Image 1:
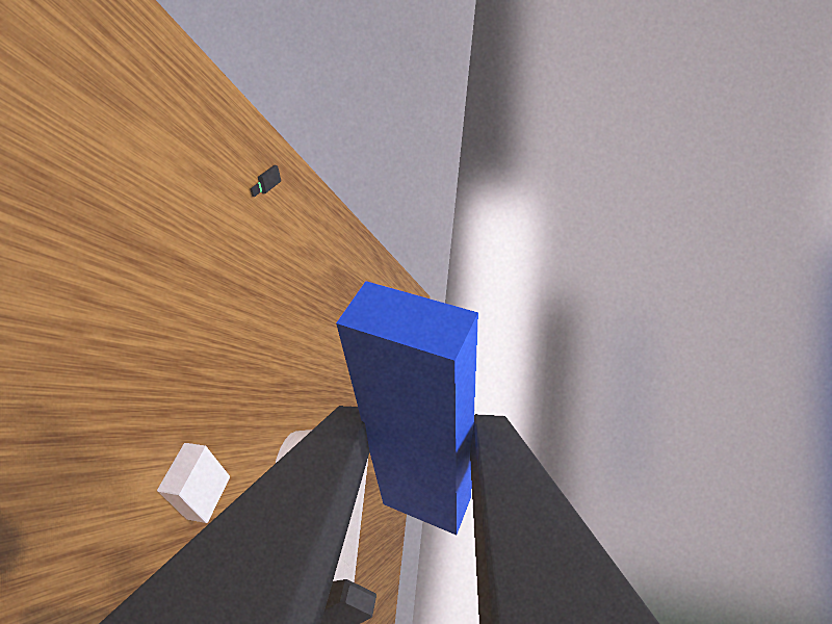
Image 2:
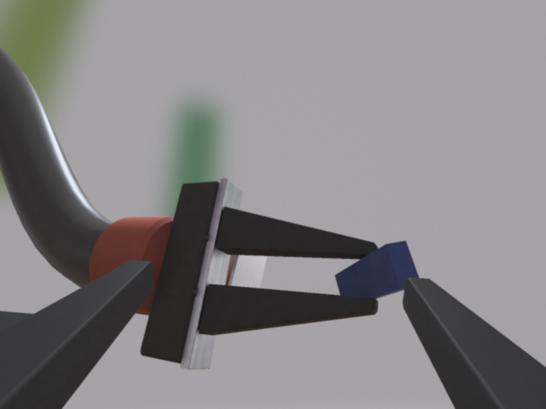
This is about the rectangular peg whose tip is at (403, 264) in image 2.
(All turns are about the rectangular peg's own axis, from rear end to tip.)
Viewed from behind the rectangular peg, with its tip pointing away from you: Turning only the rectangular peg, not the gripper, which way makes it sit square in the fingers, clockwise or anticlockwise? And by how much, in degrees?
20° anticlockwise
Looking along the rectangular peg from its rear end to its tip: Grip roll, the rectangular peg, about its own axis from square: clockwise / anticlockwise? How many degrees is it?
20° clockwise
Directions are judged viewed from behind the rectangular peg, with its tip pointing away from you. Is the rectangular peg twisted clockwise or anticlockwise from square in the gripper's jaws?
Clockwise
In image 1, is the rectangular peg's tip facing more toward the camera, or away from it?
Away
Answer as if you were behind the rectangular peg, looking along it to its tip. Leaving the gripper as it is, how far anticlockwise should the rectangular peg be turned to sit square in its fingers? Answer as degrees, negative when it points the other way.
20
